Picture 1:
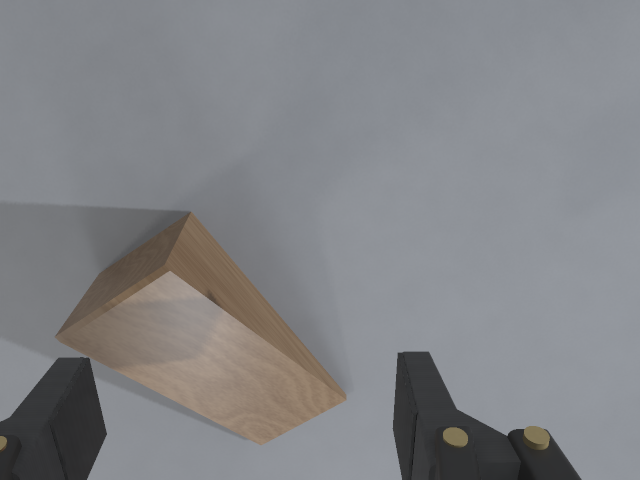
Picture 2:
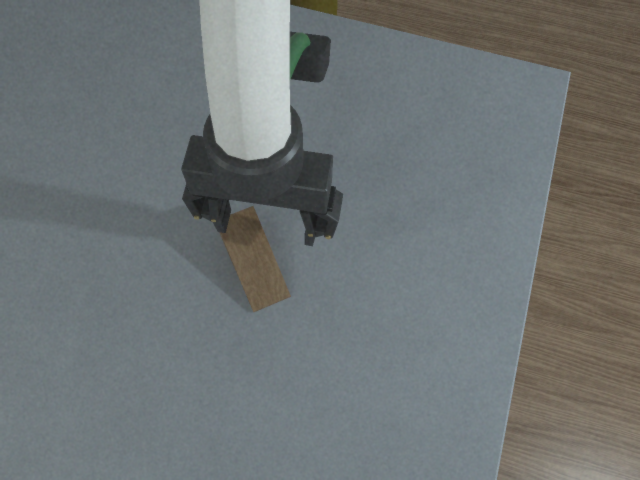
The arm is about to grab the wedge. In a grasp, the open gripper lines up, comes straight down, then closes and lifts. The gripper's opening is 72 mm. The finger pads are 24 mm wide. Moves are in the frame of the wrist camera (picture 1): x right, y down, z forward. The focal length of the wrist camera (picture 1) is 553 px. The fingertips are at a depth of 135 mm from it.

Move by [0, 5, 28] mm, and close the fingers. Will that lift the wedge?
No

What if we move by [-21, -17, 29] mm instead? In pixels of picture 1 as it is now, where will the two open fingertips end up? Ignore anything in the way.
[66, 310] and [310, 306]

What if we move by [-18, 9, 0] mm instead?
[23, 432] and [320, 426]

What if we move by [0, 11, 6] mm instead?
[107, 435] and [391, 429]

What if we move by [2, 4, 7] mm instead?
[115, 407] and [397, 401]

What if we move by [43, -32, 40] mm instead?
[287, 260] and [515, 257]
